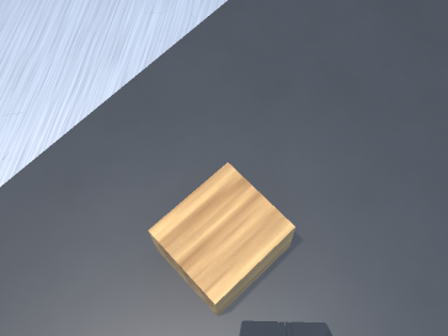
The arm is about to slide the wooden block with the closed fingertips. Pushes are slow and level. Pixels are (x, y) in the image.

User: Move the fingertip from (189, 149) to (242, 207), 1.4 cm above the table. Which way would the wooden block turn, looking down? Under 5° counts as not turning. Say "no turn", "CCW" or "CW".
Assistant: CW
